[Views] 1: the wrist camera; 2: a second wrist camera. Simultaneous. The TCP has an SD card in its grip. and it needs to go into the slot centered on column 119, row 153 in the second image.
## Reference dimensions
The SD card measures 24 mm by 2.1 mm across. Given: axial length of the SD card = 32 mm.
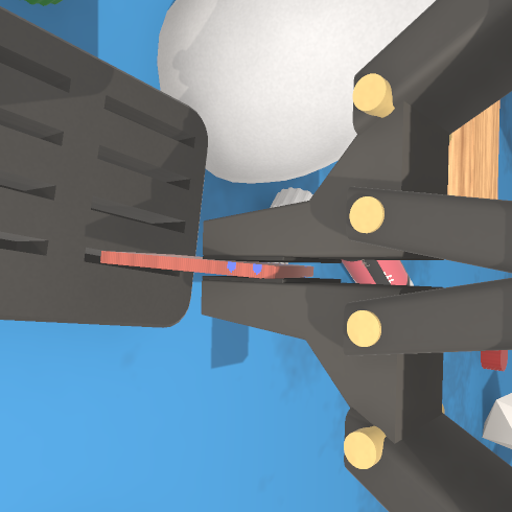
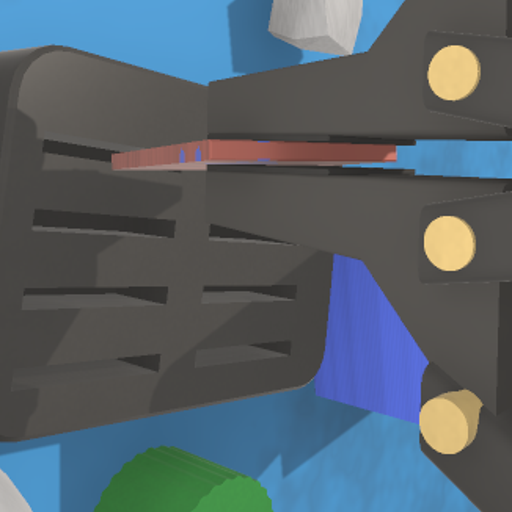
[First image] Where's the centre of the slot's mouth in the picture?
(136, 263)
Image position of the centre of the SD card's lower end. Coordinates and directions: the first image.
(140, 258)
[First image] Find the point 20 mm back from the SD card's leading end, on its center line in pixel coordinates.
(233, 266)
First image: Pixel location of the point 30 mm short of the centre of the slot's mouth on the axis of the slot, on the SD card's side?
(239, 265)
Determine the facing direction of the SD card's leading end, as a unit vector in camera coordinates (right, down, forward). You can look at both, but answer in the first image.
[-0.94, -0.09, 0.33]
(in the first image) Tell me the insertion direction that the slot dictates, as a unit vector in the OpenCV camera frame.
[-0.78, -0.02, 0.62]
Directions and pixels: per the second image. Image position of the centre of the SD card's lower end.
(193, 162)
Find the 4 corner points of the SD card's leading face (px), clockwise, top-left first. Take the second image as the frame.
(111, 154), (265, 156), (265, 169), (111, 169)
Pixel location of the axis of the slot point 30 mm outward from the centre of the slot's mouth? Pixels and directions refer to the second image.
(272, 158)
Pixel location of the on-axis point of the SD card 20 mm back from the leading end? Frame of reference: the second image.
(258, 156)
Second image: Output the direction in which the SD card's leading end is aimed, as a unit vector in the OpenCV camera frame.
[-0.54, 0.04, 0.84]
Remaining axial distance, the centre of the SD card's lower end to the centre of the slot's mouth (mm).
9.4 mm
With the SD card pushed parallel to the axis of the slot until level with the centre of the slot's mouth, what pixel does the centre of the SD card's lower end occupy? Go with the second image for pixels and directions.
(151, 160)
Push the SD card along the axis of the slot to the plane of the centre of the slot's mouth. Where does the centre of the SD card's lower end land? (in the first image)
(112, 257)
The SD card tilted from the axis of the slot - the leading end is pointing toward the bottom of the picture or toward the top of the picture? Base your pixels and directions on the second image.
Down
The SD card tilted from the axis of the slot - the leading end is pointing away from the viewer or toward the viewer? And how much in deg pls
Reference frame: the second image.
19° away
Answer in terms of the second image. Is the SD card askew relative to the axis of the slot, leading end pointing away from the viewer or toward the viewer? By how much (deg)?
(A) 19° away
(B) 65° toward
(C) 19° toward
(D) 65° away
A
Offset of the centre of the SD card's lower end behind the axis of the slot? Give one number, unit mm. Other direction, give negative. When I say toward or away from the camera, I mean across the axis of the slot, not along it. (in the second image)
6.0
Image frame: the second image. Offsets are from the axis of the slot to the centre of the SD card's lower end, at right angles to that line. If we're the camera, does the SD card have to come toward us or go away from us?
toward us
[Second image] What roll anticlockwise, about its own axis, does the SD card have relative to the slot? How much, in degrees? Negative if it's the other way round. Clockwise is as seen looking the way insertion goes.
7
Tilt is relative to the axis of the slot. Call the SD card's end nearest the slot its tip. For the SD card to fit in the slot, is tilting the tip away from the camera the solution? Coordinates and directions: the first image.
Yes
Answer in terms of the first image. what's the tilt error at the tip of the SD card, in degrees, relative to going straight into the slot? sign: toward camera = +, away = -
+19°
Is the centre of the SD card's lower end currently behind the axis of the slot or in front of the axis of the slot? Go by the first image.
In front
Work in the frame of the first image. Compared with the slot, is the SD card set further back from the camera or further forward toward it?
Further forward
